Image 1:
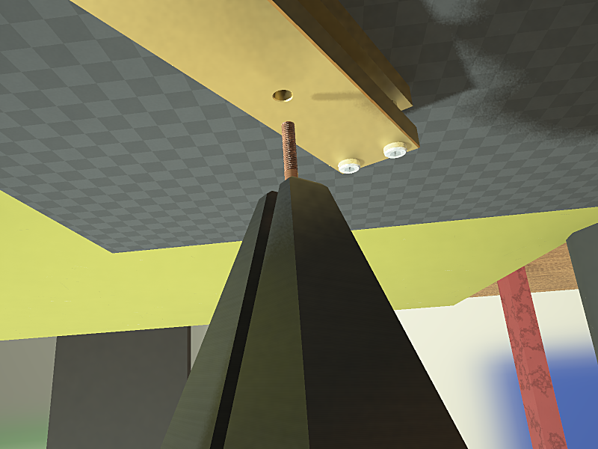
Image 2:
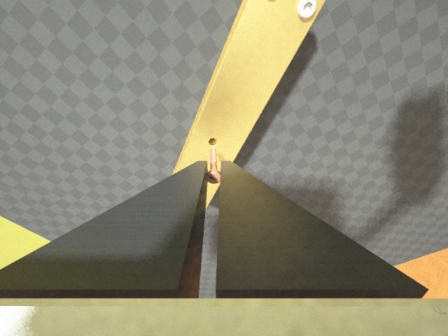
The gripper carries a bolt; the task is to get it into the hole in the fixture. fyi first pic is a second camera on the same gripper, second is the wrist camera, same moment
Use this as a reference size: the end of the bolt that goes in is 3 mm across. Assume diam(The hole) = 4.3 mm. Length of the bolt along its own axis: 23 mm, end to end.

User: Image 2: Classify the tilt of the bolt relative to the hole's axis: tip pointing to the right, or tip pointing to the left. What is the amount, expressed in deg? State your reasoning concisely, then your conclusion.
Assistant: Tip at (212, 150)
20 mm back along its center line: (213, 174)
If it were straight, that would be at (212, 175)
The difference has a component of 1.3 px to the right
At about 2.48 px/mm, that's 1.3 / 2.48 = 0.5 mm
Its tail end leans asin(0.5 / 20) = 1° that way, so its tip points to the left
Answer: 1 degree left
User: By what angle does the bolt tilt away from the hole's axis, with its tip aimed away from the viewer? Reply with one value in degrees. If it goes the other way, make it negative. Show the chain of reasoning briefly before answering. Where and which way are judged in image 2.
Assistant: If it were straight, the bolt would be seen about 30° from end-on
It's seen about 29° from end-on
Its tail end leans 30 - 29 = 1° toward the viewer, so its tip points away from the viewer
Answer: 1
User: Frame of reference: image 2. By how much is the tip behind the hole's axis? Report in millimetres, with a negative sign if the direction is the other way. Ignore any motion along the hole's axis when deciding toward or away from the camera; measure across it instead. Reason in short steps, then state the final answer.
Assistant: Image 2: tip at (212, 150), hole at (212, 142)
Image 1: tip at (287, 124), hole at (282, 96)
Let g be the gap along the axis, d the offset away from image 2's camera, and s the offset to the right in image 2
s ≈ 0.0 mm
In image 2 it looks 4.1 mm out along the axis: 0.47 g + 0.88 d = 4.1
In image 1 it looks 6.2 mm out along the axis: 0.83 g + 0.31 d - 0.47 s = 6.2
Solving: g = 7.2 mm, d = 0.8 mm
Answer: 0.8
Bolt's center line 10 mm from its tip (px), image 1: (290, 164)
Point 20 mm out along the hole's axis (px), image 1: (288, 176)
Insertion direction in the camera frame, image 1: [-0.07, -0.94, 0.33]
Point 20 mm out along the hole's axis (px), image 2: (212, 164)
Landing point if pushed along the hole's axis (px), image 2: (212, 143)
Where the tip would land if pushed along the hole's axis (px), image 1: (285, 97)
